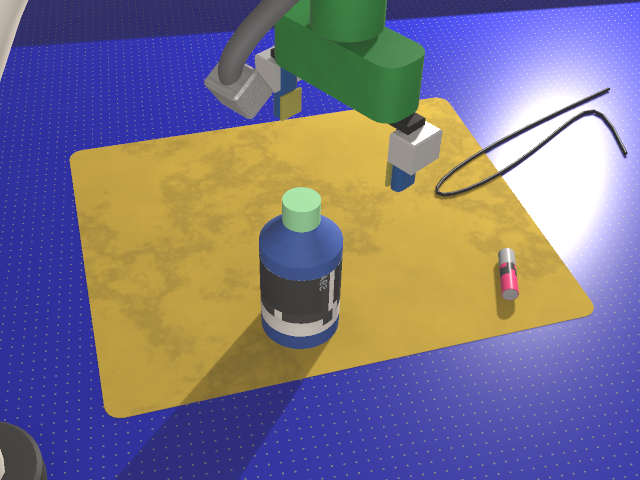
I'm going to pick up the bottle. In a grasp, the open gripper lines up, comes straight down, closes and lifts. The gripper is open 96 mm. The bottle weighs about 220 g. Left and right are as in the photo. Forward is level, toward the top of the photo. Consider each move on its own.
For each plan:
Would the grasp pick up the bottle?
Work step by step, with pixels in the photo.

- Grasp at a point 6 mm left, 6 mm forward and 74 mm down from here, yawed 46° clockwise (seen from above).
Open fingertips: (326, 269) and (329, 182)
Their height above the table: 106 mm
Way in: clear.
The fingers overlap it by 21 mm from their tips.
They meet a corner or a slope.
That's too steep for friction to hold.
Answer: No.

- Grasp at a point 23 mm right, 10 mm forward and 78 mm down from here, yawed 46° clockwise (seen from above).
Open fingertips: (369, 270) and (367, 183)
Their height above the table: 102 mm
Way in: clear.
Between the pads: nothing. They close 21 mm to the side of it.
Answer: No.

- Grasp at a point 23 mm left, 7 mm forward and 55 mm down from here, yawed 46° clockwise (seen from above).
Open fingertips: (302, 247) and (308, 161)
Their height above the table: 124 mm
Way in: clear.
The fingers overlap it by 3 mm from their tips.
Width at the pads: 27 mm
Once gripped, the pads press on it head-on.
Weight: about 220 g
Center of mass: (300, 273), 3 mm horizontally from the middle of where it's gripped
The pads can hold that.
Answer: Yes.

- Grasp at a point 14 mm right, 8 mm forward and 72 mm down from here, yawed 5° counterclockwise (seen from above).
Open fingertips: (306, 191) and (408, 250)
Their height above the table: 108 mm
Way in: clear.
Between the pads: nothing. They close 3 mm to the side of it.
Answer: No.
